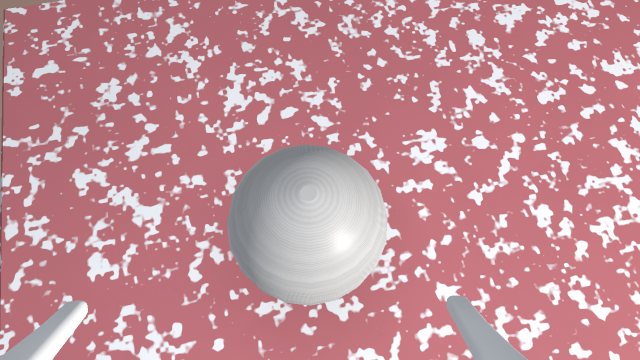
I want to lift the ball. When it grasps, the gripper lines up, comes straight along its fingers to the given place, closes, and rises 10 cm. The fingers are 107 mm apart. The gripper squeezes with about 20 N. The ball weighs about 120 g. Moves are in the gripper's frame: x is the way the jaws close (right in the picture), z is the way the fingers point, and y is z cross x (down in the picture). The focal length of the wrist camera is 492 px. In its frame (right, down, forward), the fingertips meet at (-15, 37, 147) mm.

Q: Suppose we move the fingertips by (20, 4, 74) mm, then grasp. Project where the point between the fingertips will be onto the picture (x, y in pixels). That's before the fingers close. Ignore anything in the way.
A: (324, 226)

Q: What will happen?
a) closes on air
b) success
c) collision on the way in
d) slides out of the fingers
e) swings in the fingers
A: b

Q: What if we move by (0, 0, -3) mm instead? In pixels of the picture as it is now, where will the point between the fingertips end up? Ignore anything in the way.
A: (268, 310)
